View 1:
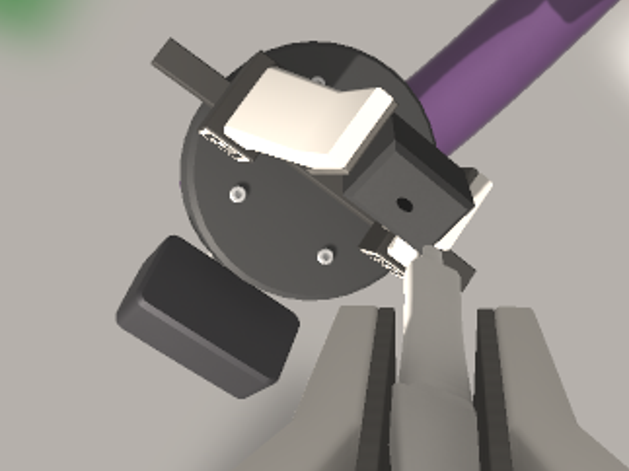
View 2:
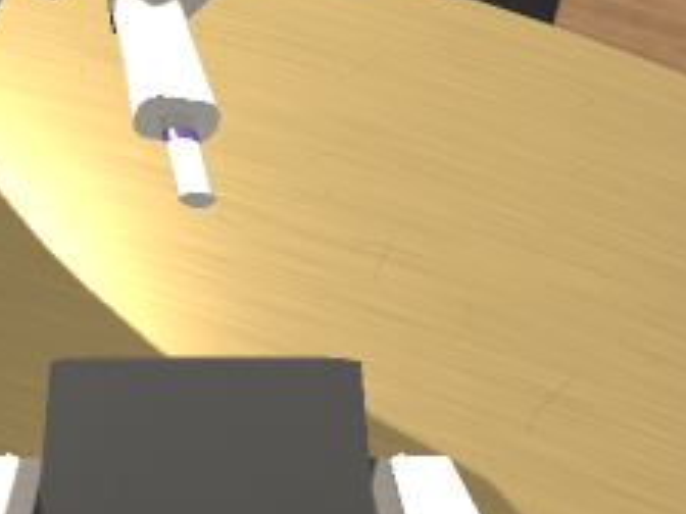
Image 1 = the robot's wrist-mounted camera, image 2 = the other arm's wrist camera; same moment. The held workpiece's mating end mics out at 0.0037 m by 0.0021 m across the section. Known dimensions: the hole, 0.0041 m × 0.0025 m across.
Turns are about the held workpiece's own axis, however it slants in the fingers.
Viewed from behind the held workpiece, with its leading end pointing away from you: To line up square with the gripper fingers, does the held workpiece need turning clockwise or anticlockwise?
anticlockwise

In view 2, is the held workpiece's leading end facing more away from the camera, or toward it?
toward

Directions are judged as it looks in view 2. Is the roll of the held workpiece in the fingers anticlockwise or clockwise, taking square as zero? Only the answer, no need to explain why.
anticlockwise

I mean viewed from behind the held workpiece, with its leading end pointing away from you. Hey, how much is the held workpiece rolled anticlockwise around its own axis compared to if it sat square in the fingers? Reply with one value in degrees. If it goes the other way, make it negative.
-24.4

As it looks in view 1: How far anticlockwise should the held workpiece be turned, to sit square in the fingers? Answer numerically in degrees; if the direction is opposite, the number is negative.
24.4
